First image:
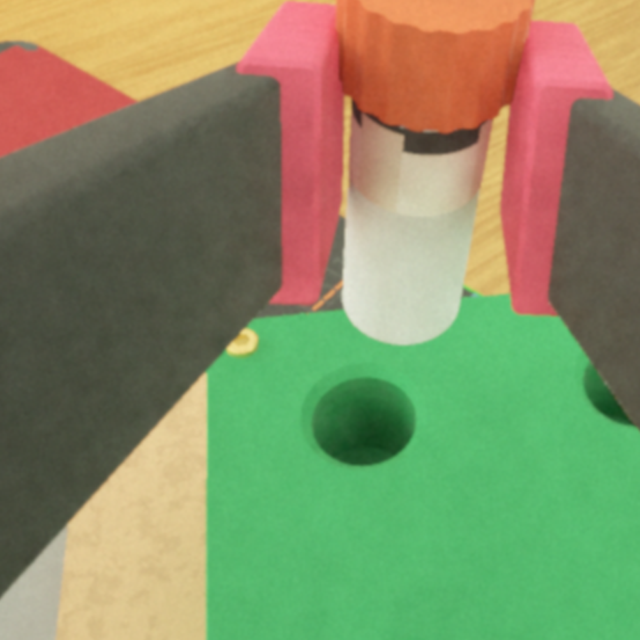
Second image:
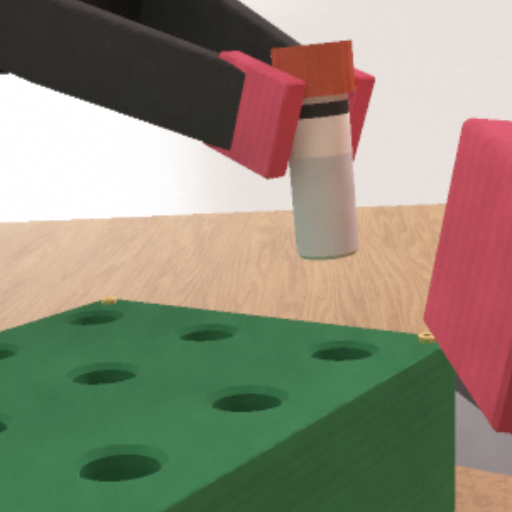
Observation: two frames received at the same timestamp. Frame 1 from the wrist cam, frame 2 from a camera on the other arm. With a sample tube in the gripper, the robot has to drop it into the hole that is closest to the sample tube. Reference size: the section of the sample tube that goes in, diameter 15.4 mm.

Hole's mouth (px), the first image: (364, 414)
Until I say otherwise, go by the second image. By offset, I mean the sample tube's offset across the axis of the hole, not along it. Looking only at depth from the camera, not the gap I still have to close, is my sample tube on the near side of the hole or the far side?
It's on the near side.
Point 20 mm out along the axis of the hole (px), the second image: (339, 273)
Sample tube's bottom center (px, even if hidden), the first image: (401, 301)
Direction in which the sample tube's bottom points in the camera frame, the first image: [-0.16, 0.69, 0.70]
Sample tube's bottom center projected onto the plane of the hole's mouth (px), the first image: (396, 411)
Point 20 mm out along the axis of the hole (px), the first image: (364, 332)
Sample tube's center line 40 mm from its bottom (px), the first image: (428, 62)
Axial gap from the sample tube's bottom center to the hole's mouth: 25.9 mm
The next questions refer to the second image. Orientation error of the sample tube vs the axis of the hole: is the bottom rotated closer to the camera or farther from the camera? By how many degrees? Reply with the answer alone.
Farther, 1°
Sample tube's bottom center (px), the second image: (328, 254)
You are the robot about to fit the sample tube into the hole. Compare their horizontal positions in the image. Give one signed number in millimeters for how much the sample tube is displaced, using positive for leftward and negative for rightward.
+2.6 mm
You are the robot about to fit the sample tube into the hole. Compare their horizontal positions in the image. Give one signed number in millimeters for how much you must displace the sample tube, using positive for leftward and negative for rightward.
-2.6 mm
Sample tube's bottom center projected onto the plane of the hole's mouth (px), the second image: (331, 354)
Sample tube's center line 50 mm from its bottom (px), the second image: (311, 47)
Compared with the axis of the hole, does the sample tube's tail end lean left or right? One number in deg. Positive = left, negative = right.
3
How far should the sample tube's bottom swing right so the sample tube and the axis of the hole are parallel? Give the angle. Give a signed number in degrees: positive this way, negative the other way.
-3
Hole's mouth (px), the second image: (341, 350)
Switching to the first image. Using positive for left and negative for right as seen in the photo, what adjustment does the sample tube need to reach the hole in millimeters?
+4.8 mm
